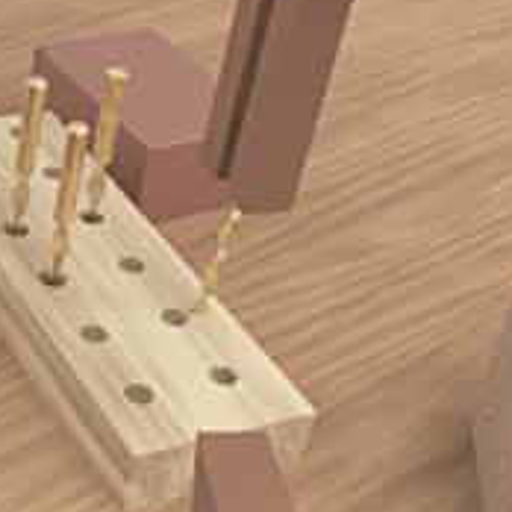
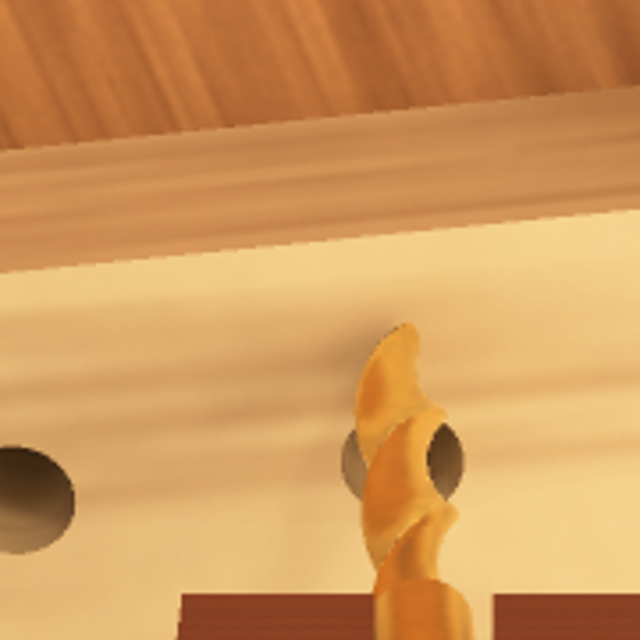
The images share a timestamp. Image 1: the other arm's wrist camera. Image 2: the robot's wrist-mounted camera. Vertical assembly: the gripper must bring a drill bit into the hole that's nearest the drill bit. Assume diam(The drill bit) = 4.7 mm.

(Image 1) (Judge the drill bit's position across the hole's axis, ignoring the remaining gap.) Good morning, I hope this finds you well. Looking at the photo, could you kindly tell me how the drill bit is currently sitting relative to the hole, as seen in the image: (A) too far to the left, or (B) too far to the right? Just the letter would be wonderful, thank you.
B

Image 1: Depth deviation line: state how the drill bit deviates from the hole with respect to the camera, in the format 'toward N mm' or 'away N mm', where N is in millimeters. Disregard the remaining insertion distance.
away 3.6 mm

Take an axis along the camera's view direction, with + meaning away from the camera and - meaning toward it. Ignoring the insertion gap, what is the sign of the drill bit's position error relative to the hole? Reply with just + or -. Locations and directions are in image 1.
+

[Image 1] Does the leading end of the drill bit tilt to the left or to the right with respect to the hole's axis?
left

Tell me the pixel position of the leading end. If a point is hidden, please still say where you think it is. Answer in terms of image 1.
(198, 312)

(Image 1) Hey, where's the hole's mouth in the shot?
(174, 317)

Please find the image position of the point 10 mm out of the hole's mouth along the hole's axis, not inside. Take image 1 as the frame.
(183, 282)

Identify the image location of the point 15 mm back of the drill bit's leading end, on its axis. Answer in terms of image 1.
(218, 261)

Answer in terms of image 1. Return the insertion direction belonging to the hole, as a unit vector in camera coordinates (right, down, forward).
[-0.11, 0.82, 0.56]

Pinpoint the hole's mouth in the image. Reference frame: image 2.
(402, 462)

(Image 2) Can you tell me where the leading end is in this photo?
(396, 362)

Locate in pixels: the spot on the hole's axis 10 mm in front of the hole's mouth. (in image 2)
(401, 558)

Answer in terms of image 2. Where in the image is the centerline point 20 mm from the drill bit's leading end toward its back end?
(411, 524)

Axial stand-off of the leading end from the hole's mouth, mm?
0.4 mm

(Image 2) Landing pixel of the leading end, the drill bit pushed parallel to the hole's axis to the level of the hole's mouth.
(396, 359)

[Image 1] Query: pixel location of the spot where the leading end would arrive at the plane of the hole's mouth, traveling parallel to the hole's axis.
(198, 314)
